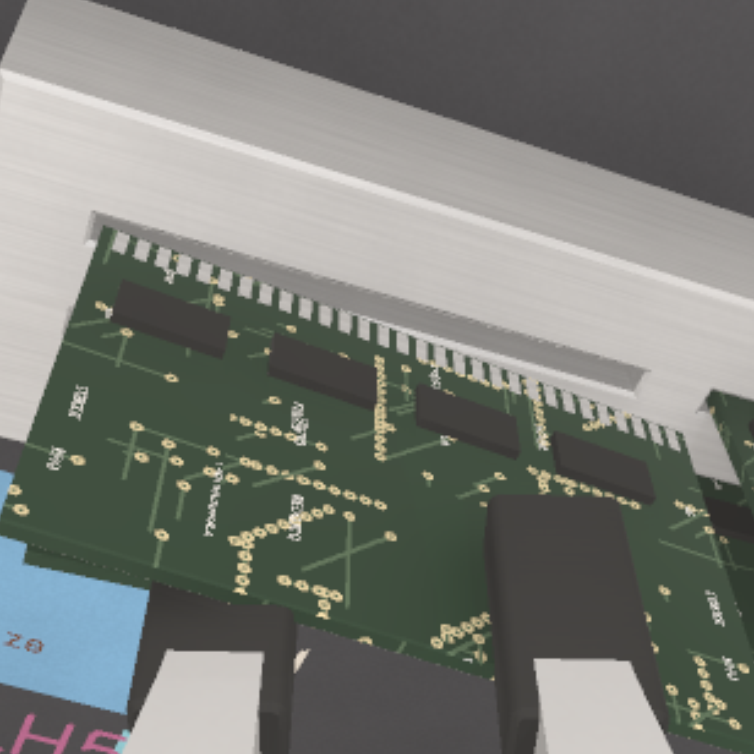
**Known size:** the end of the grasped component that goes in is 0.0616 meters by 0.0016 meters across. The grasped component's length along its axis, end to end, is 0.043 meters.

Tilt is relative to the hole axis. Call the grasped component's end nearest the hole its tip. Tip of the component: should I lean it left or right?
Left.

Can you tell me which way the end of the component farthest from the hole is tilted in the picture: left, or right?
Left

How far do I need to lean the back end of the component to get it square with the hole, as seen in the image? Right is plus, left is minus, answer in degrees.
3°

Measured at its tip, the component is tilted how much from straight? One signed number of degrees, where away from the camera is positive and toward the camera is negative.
+2°

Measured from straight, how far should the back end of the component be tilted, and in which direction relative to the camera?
2°, away from the camera

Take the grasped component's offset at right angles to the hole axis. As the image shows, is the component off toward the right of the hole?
Yes

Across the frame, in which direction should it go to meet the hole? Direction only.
left

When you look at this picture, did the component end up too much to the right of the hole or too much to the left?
right

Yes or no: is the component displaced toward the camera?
Yes

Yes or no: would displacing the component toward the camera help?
No

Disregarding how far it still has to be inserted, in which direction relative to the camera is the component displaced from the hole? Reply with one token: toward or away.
toward

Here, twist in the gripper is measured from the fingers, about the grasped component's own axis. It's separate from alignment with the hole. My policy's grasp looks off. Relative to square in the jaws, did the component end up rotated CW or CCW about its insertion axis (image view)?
CW

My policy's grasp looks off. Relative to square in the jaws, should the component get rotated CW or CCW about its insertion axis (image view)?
CCW

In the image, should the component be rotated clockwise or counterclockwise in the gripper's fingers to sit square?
counterclockwise

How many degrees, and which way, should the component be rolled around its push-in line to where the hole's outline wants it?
3° counterclockwise.
